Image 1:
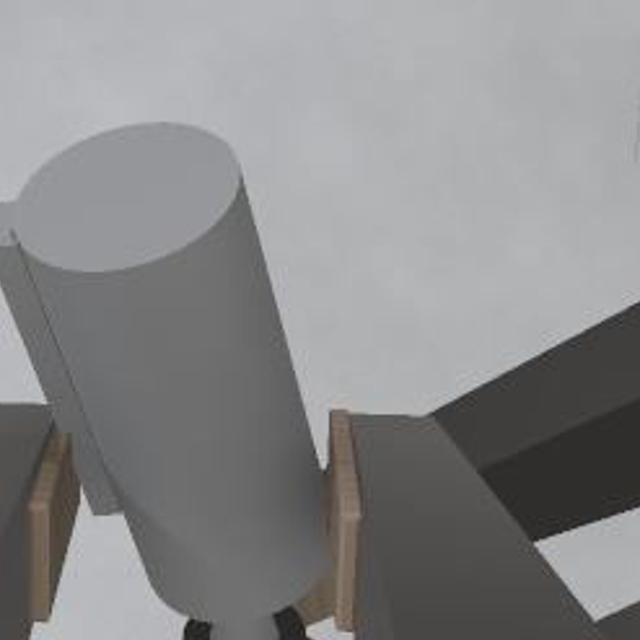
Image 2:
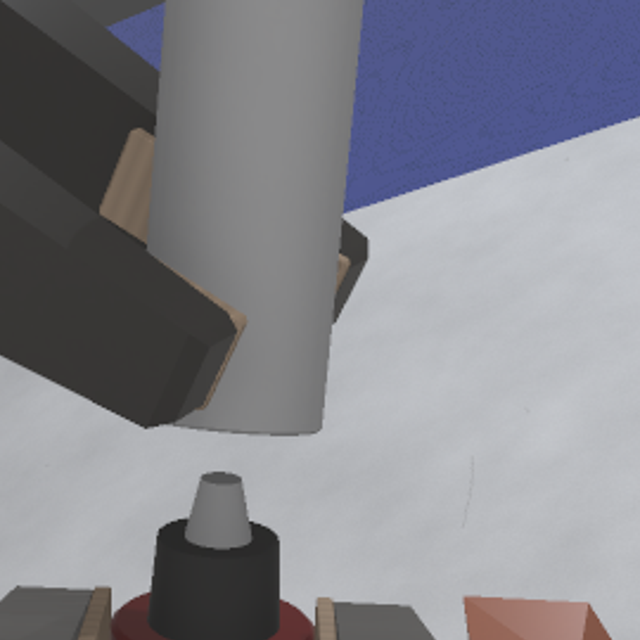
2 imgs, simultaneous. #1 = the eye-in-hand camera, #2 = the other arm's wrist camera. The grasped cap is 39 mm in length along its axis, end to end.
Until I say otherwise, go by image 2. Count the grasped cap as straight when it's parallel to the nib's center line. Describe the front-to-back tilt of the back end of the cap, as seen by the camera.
Leaning away from the camera
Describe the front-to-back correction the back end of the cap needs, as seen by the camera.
Leaning toward the camera
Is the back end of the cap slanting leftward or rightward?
It slants rightward.
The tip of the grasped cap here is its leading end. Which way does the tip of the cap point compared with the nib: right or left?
Left
